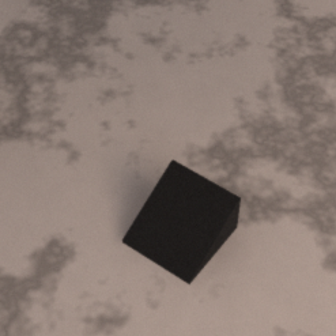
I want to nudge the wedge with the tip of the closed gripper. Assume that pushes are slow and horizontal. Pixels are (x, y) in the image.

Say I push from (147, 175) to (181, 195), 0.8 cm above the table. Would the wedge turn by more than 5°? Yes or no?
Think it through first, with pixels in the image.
In the image, it goes mostly right.
The center of mass is at (187, 217).
The push's line passes above the center of mass.
Pushing right, above the center of mass, turns it clockwise.
Answer: Yes
